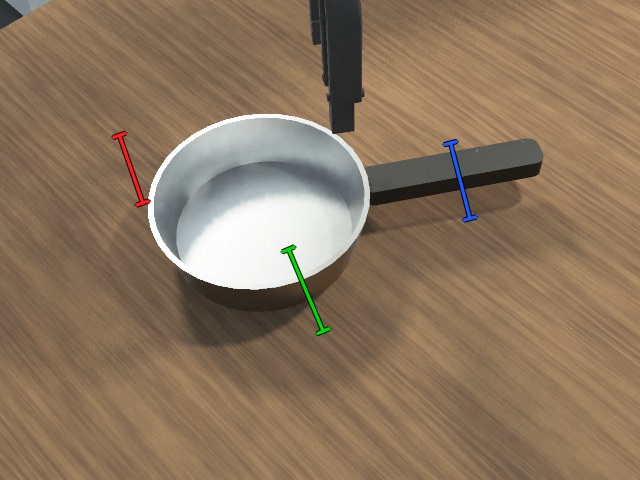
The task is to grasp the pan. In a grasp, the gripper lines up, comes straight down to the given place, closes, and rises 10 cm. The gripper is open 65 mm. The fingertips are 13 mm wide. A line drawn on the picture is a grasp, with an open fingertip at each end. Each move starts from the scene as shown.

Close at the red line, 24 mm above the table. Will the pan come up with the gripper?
No.

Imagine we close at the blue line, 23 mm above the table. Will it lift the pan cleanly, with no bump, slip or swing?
No
